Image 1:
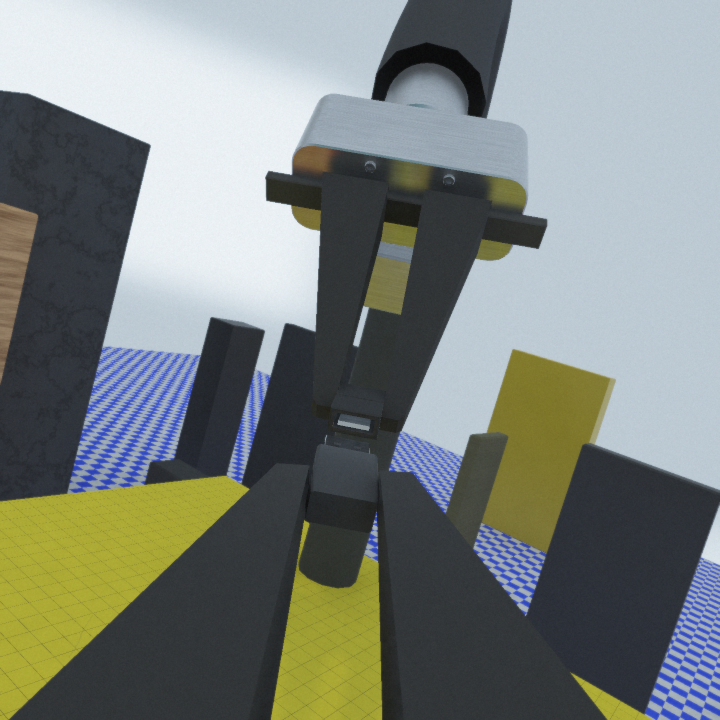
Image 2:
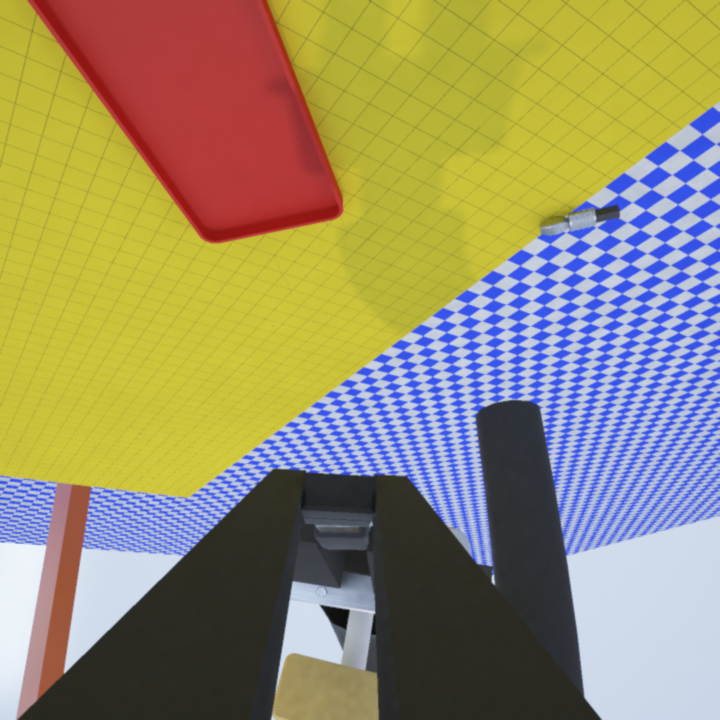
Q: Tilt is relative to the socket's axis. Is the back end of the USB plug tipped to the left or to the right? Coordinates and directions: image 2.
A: right
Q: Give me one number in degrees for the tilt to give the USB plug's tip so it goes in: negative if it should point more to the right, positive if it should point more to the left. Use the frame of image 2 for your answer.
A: -5°
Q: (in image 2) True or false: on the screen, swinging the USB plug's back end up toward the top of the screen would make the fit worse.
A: False
